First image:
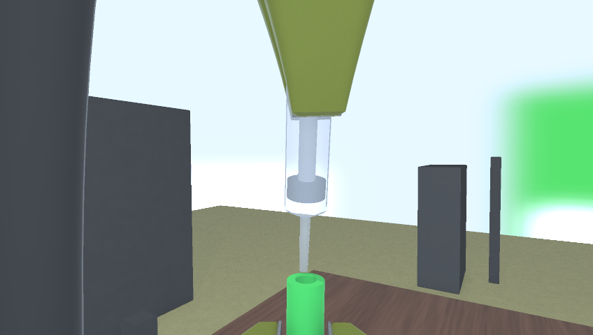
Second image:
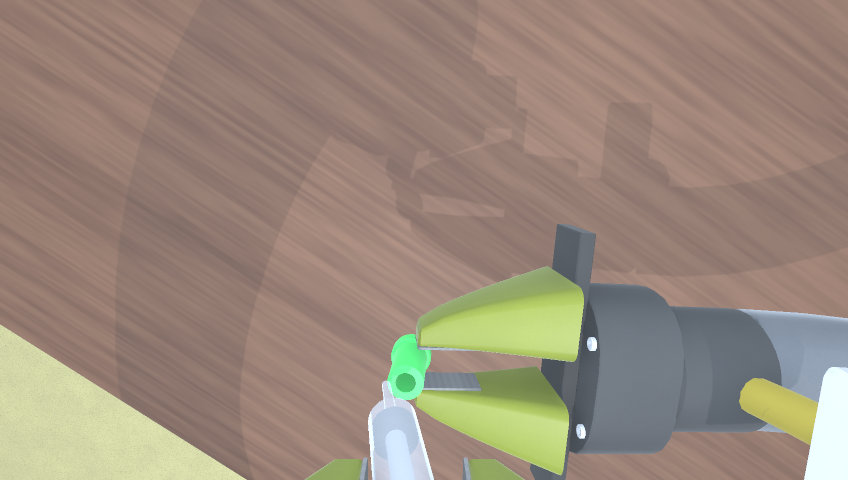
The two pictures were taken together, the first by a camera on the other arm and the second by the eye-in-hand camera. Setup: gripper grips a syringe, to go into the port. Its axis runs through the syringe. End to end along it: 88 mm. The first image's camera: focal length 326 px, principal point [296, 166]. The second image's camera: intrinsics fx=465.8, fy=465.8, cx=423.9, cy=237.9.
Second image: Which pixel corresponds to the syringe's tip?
[386, 384]

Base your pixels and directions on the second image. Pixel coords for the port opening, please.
[405, 382]

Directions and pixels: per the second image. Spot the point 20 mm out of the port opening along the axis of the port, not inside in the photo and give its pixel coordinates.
[399, 412]

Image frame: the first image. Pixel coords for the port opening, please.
[305, 279]

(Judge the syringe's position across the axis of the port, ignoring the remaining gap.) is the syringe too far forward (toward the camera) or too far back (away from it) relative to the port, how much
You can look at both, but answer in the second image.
too far back, 2.0 mm

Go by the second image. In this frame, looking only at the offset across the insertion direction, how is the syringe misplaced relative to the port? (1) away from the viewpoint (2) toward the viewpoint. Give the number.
1

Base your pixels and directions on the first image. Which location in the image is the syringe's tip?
[303, 270]

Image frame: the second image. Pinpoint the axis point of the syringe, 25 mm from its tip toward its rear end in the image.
[392, 421]

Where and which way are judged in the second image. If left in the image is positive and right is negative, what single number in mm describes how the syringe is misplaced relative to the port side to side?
+6.4 mm

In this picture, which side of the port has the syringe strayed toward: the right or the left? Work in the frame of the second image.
It has strayed toward the left.

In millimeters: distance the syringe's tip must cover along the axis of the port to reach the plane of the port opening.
0.9 mm

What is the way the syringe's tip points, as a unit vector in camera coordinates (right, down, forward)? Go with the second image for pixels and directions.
[-0.16, -0.14, 0.98]

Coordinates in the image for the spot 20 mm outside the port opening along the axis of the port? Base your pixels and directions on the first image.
[306, 221]

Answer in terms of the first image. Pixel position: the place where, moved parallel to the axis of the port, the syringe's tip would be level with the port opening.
[303, 272]

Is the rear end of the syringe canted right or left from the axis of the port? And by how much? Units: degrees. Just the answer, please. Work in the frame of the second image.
12° right

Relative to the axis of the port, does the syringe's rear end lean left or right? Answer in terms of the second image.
Right

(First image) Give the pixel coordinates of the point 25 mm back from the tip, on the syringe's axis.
[305, 205]

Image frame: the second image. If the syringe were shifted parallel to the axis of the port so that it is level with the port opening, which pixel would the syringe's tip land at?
[386, 383]

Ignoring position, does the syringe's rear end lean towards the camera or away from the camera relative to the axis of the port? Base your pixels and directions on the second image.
Towards

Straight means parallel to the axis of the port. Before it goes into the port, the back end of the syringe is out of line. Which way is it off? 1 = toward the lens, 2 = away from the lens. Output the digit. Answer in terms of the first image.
1

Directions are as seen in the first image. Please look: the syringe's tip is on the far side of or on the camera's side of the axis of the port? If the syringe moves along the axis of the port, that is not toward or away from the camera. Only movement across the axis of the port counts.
Far side
